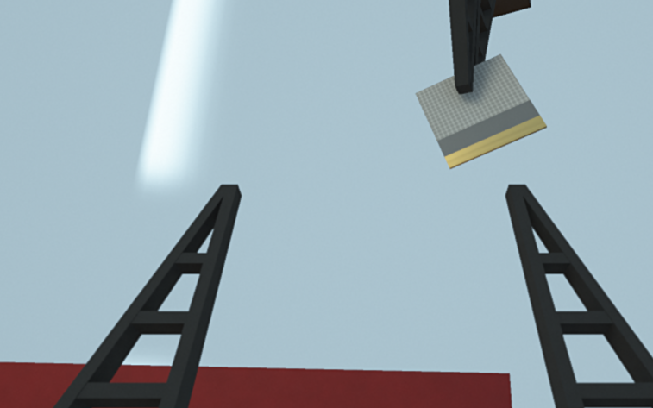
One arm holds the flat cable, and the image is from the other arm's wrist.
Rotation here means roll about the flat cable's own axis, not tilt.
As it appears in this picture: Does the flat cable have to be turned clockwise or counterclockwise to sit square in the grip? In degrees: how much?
9 degrees counterclockwise

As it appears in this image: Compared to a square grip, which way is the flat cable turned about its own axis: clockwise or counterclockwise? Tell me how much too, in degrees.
9 degrees clockwise
